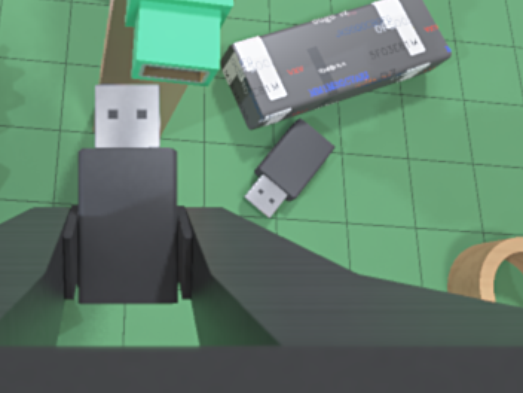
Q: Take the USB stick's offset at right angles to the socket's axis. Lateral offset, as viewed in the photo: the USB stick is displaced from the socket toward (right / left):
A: Left
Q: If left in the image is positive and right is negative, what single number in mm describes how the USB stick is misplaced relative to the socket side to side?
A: +8.9 mm
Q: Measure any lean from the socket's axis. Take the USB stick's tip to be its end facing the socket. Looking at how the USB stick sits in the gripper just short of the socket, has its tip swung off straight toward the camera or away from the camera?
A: Its tip has swung 13° toward the camera.
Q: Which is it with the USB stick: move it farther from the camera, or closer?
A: Move it farther from the camera, 4.4 mm.
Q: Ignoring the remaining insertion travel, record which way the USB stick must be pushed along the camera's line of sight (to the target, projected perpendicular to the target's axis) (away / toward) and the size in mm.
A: Away, 4.4 mm
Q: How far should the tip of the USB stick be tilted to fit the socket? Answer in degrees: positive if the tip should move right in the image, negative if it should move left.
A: +4°
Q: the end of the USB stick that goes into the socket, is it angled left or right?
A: left
